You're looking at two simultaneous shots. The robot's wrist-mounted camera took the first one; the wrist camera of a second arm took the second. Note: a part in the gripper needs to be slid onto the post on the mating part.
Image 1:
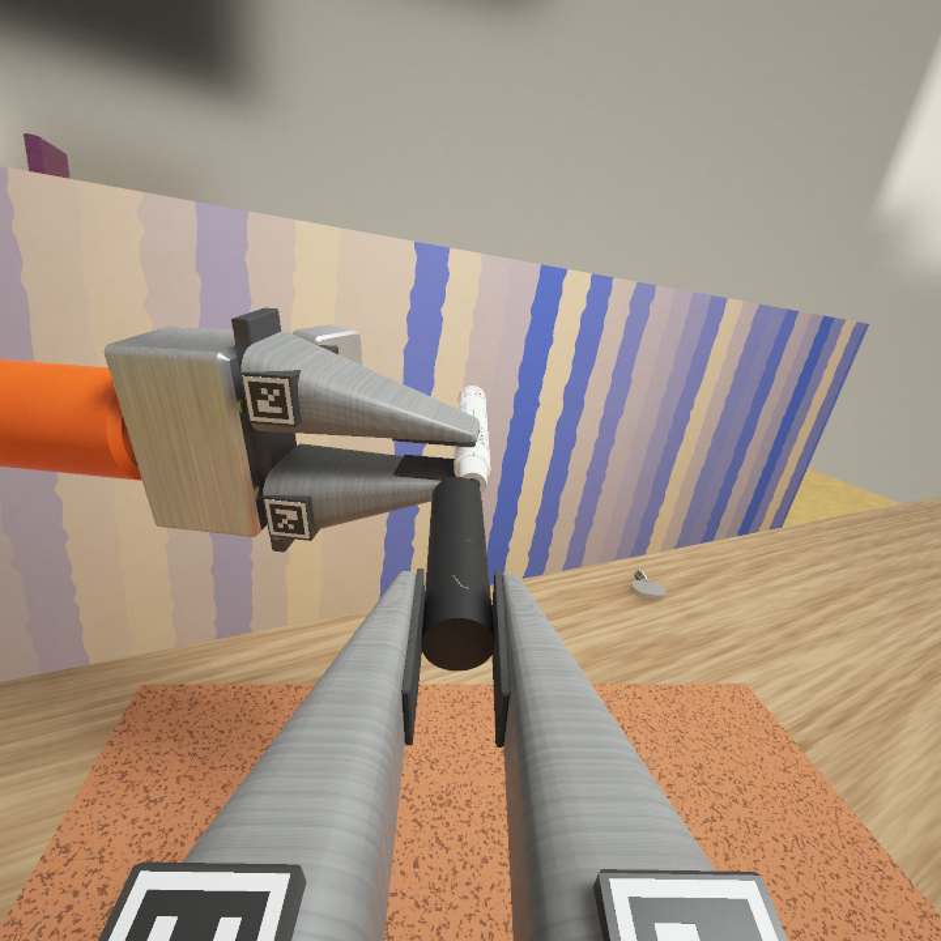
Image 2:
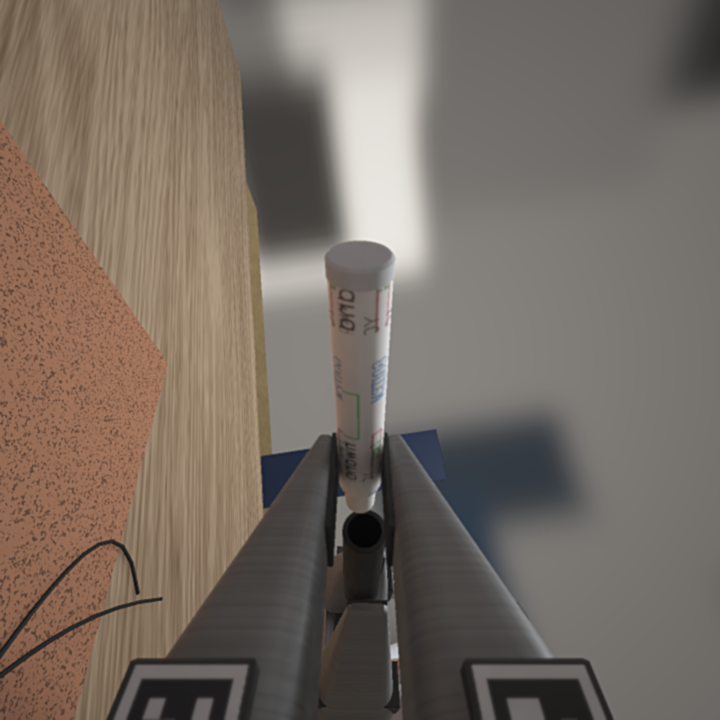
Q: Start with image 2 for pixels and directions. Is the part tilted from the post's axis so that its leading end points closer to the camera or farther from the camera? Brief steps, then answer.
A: Leading end at [364, 530]
50 mm back along its center line: [361, 583]
If it were straight, that would be at [363, 587]
The difference has a component of 4.1 px farther from the camera
At about 2.61 px/mm, that's 4.1 / 2.61 = 1.6 mm
Its rear end leans asin(1.6 / 50) = 2° that way, so its leading end points closer to the camera
Answer: Closer

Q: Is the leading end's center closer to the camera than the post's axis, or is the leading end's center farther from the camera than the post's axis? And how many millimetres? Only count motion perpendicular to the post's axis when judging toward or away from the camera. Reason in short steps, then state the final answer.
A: Image 2: leading end at [364, 530], post at [359, 511]
Image 1: leading end at [456, 497], post at [472, 496]
Let g be the gap along the axis, d the offset away from image 2's camera, and s the offset to the right in image 2
s ≈ 1.6 mm
In image 2 it looks 5.9 mm out along the axis: 0.47 g - 0.88 d + 0.01 s = 5.9
In image 1 it looks -4.7 mm across the axis (right is positive): 1.0 d + 0.03 s = -4.7
Solving: g = 3.6 mm, d = -4.7 mm
Answer: Closer, 4.7 mm
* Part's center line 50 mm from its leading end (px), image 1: [458, 619]
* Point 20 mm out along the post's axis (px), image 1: [472, 533]
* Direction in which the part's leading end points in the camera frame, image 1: [-0.03, -0.47, 0.88]
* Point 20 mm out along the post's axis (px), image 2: [359, 538]
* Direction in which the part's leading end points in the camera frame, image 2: [0.02, -0.74, -0.67]
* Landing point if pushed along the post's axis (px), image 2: [364, 524]
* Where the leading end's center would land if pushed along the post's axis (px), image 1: [457, 491]
